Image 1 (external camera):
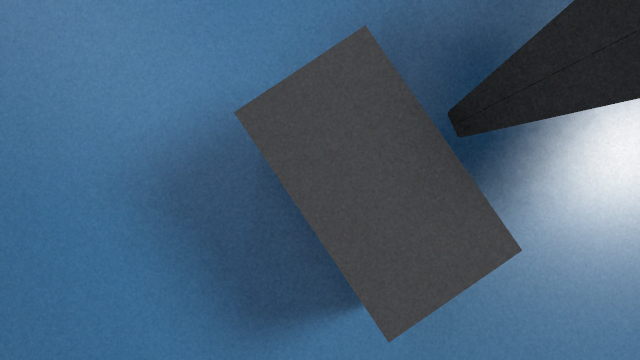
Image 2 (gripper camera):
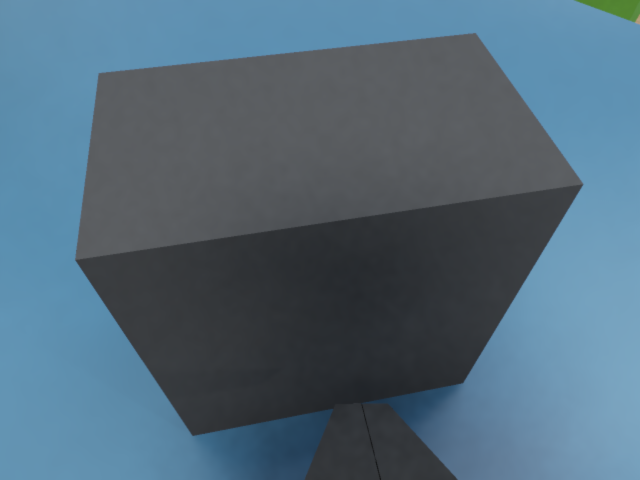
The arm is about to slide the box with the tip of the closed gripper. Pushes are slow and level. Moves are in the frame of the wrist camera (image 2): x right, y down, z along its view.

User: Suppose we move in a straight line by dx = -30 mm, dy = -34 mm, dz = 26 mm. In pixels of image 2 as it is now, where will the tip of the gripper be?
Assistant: (242, 255)

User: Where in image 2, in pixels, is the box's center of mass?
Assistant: (316, 258)

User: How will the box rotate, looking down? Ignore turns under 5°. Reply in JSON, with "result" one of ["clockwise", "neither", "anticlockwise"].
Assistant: {"result": "clockwise"}

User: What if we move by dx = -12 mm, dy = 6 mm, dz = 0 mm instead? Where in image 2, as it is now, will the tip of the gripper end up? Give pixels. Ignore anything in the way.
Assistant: (306, 440)

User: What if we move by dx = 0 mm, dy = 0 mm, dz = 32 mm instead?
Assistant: (351, 375)
